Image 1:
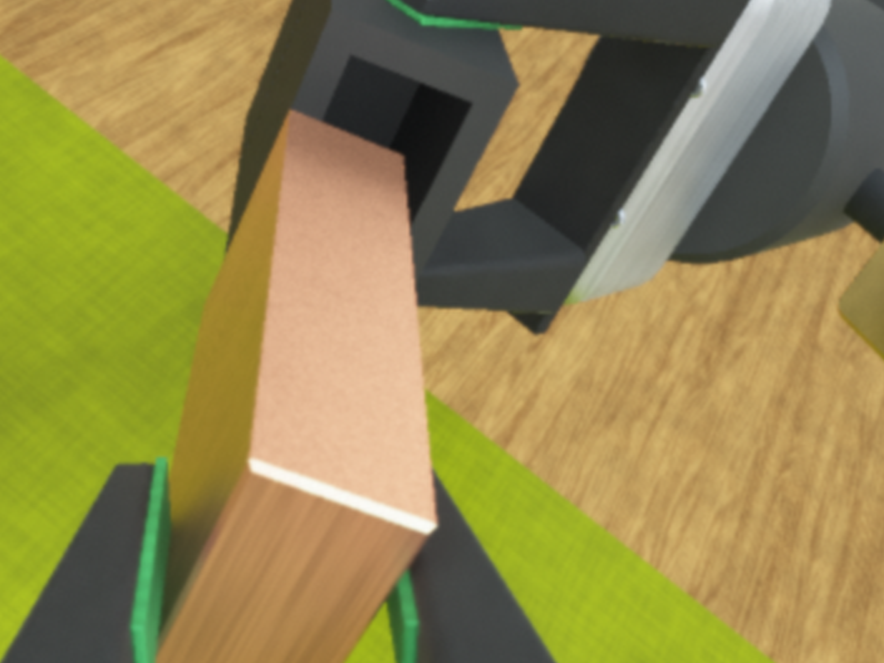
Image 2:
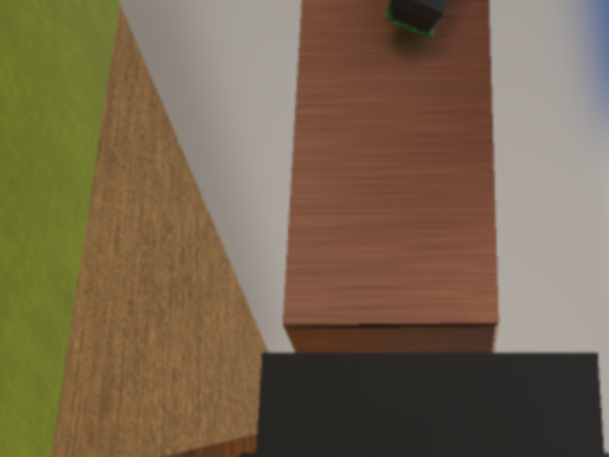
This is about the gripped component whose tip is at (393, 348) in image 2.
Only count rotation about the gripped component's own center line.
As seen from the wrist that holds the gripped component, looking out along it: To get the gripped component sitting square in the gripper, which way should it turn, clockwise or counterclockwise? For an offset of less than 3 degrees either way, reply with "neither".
Counterclockwise

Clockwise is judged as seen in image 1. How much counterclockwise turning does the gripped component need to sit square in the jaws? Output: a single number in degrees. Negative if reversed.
23
